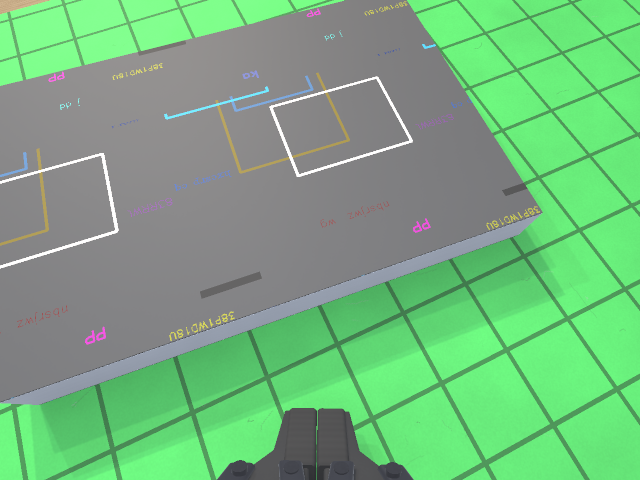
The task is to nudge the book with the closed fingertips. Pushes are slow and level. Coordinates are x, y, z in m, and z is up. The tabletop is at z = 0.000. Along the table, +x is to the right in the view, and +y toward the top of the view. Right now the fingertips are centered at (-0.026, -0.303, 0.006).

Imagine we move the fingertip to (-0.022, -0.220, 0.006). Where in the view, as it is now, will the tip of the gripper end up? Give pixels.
(327, 223)

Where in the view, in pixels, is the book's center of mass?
(247, 162)

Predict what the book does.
It slides, and turns counterclockwise by about 10° (seen from above).

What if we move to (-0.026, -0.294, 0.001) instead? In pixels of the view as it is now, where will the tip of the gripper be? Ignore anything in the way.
(317, 402)

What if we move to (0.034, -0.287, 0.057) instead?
(540, 370)

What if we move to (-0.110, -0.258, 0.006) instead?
(109, 307)
